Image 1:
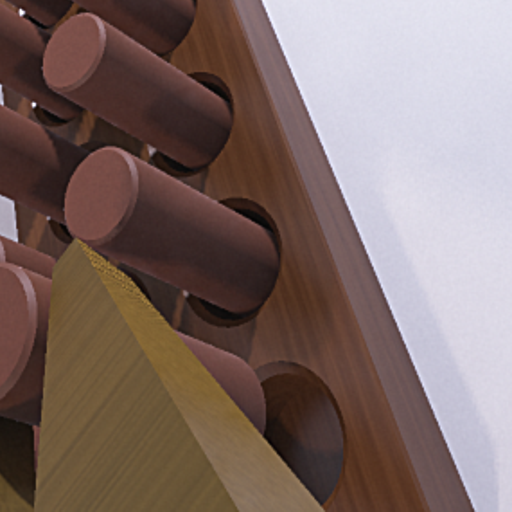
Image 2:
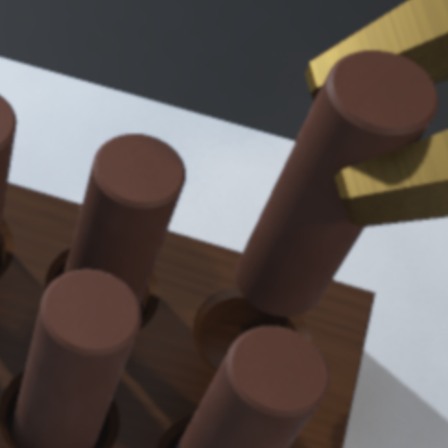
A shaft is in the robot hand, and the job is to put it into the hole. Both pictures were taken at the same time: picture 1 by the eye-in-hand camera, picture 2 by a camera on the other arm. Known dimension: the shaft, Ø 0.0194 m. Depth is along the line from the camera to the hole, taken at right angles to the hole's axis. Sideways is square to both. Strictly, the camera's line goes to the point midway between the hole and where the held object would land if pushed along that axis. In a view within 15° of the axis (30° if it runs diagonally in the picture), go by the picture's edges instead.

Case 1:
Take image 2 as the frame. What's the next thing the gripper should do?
It's lined up and straight, so guide it straight in.
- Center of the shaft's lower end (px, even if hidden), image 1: (222, 413)
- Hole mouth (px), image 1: (282, 440)
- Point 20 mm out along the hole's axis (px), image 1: (221, 420)
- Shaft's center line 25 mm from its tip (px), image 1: (135, 383)
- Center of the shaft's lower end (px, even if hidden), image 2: (278, 280)
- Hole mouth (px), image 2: (251, 335)
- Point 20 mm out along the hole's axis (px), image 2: (278, 288)
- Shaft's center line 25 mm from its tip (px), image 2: (316, 210)
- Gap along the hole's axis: 21 mm
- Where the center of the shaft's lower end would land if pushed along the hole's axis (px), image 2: (250, 330)
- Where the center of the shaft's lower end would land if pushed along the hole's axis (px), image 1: (286, 435)
